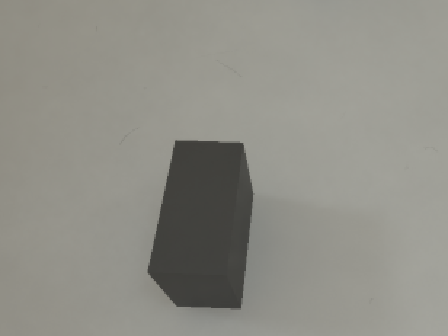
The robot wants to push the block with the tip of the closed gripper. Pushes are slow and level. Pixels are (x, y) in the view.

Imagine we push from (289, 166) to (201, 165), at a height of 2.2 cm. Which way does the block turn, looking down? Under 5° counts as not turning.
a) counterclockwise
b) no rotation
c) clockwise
a
